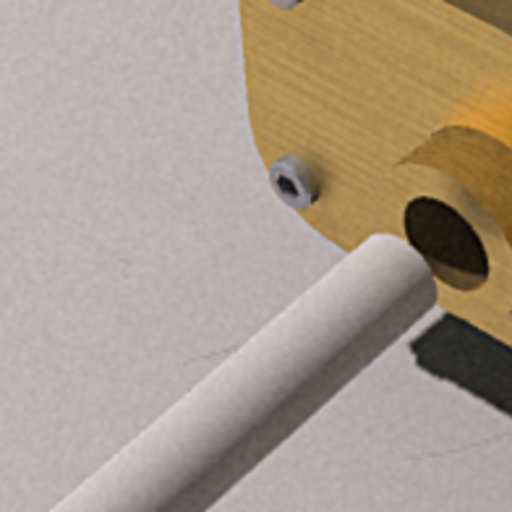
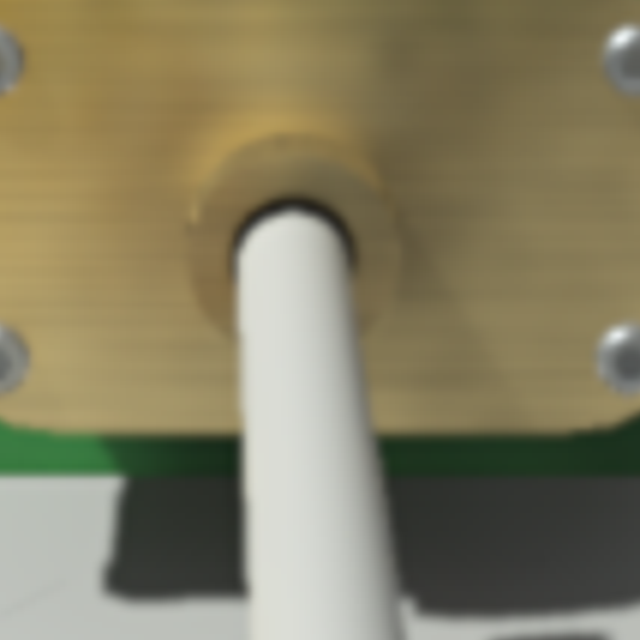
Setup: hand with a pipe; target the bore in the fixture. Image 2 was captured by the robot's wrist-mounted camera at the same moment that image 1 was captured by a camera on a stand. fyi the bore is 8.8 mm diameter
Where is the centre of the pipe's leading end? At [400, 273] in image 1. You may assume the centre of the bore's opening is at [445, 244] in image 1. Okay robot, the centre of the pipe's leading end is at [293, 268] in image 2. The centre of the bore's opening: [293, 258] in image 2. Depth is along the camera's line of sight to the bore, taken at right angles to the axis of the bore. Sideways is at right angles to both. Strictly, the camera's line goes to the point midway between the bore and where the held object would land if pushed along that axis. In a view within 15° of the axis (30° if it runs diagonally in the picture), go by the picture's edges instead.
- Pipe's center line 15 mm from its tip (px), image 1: [273, 384]
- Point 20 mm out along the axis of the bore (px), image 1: [274, 387]
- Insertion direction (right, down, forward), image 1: [0.64, -0.58, 0.51]
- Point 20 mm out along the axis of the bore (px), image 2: [291, 352]
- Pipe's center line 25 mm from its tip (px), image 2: [304, 390]
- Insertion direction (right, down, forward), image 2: [-0.02, -0.21, 0.98]
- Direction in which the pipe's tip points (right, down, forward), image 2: [-0.05, -0.20, 0.98]
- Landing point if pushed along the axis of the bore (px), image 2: [293, 244]
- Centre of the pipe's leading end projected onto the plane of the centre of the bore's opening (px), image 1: [445, 235]
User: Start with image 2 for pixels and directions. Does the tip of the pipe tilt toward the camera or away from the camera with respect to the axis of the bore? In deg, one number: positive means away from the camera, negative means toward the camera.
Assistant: 1
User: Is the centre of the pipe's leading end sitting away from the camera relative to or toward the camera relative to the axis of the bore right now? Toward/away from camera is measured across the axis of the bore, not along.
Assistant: Toward
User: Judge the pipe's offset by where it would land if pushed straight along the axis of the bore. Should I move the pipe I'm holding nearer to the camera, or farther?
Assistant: I should move it farther.
